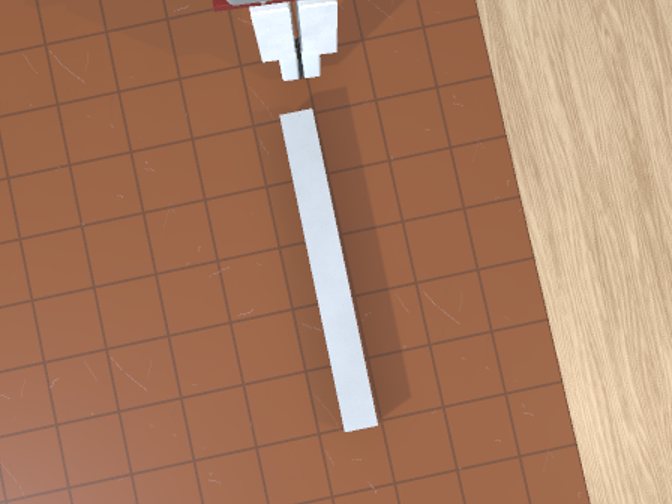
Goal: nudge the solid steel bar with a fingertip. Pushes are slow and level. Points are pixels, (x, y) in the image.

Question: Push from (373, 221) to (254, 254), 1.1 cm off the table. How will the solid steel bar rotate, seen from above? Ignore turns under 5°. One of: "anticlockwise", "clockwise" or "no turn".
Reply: anticlockwise
